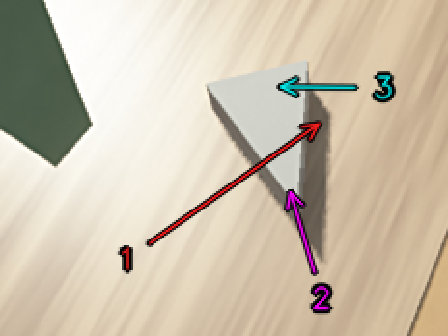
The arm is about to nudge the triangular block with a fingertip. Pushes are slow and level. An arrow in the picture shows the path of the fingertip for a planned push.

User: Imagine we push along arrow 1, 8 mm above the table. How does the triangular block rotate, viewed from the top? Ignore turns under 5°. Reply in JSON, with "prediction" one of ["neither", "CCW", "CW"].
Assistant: {"prediction": "CCW"}
